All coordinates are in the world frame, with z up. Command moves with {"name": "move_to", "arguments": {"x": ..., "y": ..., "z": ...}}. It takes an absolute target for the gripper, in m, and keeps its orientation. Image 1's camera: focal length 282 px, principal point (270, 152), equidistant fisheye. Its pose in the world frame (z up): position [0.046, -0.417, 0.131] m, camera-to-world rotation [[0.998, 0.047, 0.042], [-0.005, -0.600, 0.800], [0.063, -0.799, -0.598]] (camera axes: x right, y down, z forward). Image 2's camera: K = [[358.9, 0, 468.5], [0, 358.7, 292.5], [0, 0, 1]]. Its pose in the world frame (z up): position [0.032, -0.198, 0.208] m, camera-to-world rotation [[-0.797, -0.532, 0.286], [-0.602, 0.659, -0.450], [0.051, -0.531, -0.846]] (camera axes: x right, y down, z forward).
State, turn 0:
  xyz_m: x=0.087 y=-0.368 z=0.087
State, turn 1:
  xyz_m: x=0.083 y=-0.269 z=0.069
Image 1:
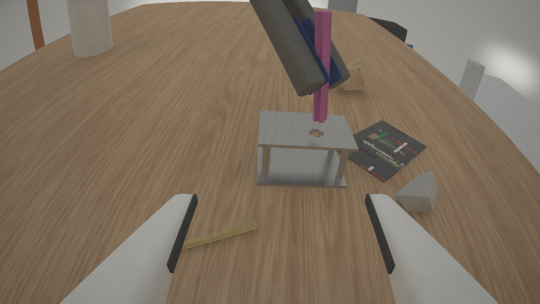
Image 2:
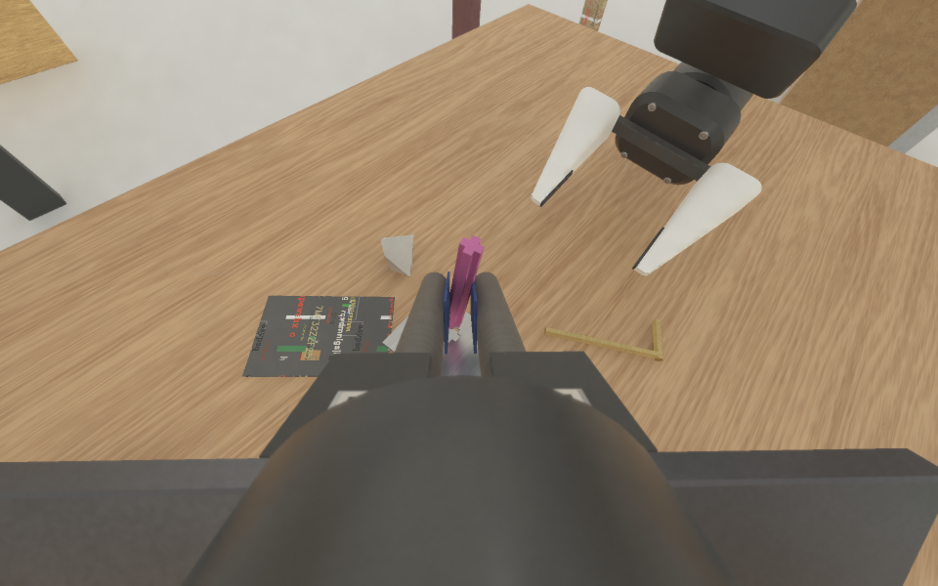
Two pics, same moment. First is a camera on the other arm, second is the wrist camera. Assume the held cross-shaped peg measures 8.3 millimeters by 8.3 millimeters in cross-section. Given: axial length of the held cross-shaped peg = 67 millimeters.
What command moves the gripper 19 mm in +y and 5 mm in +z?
{"name": "move_to", "arguments": {"x": 0.083, "y": -0.250, "z": 0.074}}
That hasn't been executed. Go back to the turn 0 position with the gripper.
{"name": "move_to", "arguments": {"x": 0.087, "y": -0.368, "z": 0.087}}
